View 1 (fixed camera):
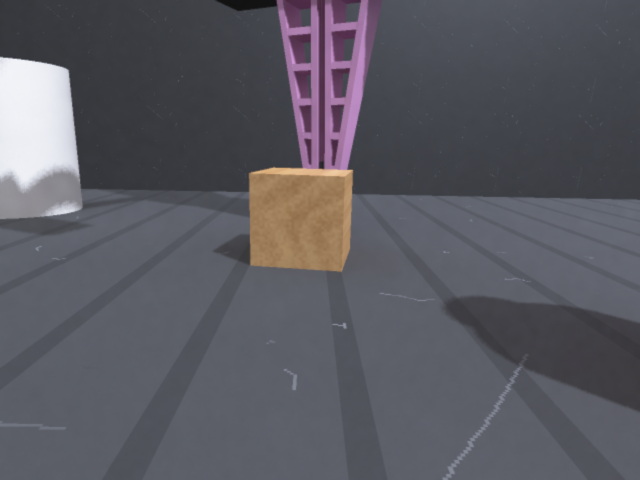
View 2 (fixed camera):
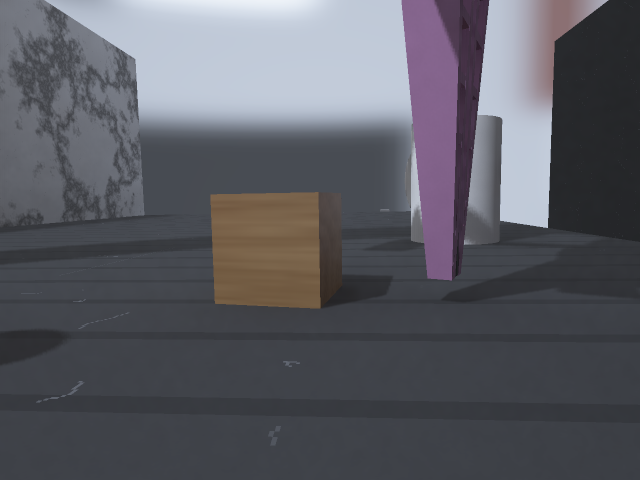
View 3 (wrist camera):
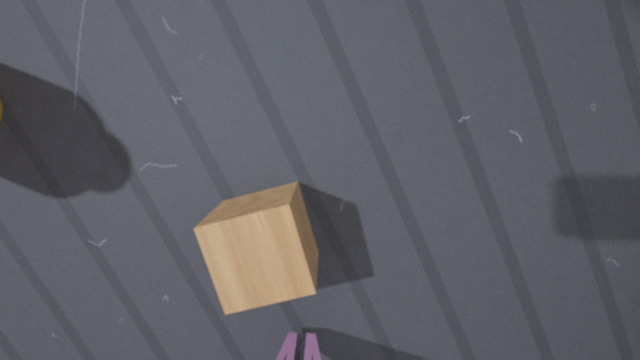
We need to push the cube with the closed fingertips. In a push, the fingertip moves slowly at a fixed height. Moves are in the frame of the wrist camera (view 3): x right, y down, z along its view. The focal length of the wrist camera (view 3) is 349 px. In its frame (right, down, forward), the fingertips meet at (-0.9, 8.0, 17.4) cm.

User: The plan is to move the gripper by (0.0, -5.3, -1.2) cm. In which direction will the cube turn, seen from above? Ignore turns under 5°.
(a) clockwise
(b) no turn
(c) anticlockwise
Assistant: c

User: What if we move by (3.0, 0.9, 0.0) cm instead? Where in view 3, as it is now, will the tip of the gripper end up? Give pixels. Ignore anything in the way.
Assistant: (361, 359)
